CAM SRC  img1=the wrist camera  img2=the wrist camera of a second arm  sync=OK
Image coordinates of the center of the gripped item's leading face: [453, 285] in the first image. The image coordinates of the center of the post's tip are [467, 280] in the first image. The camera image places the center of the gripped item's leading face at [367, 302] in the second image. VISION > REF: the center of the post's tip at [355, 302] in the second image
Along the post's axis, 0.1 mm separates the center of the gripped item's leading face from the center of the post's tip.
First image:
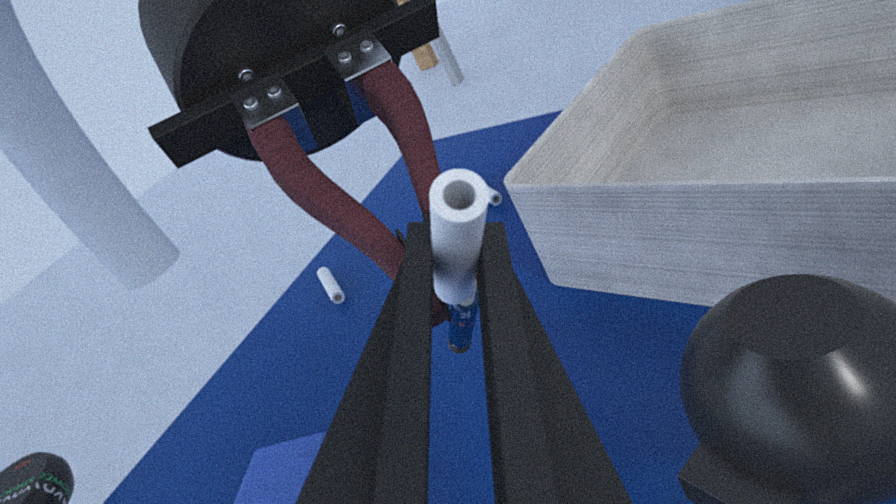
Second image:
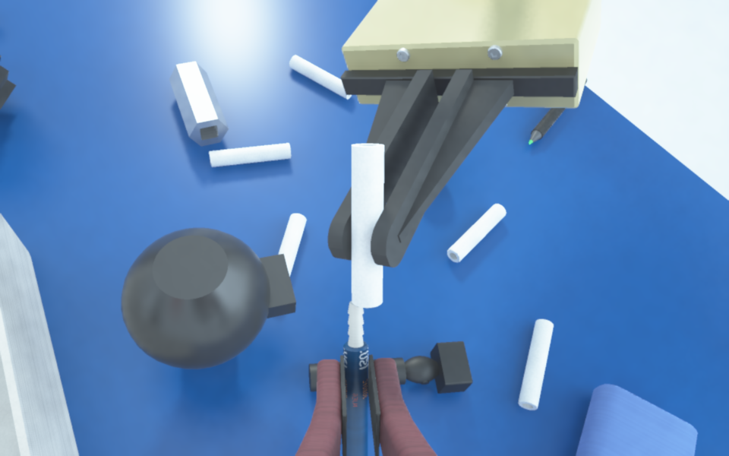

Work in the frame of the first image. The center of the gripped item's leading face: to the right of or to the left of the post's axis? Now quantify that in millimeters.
Left, 2.9 mm

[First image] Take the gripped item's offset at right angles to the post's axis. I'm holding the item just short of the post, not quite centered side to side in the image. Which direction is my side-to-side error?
Leftward.

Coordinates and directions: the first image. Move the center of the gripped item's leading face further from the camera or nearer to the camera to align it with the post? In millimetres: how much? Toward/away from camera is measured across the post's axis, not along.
Further, 1.6 mm

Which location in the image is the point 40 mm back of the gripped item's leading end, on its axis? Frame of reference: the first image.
[458, 211]

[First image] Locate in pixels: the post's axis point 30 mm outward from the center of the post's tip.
[473, 228]

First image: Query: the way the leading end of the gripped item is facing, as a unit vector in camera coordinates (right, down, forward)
[0.00, 0.35, 0.94]

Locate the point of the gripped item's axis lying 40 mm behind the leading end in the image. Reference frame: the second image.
[367, 166]

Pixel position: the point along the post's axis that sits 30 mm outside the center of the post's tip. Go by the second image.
[355, 202]

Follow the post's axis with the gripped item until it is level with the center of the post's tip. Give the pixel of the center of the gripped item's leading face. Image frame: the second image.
[367, 303]

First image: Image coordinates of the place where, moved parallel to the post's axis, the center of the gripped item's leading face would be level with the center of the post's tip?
[453, 285]
